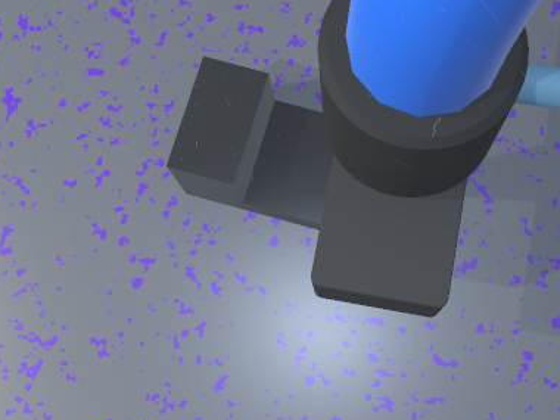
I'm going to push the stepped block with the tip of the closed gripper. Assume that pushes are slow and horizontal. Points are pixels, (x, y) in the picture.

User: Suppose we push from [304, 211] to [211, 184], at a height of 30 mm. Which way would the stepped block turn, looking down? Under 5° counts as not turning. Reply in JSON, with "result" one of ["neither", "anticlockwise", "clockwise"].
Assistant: {"result": "clockwise"}
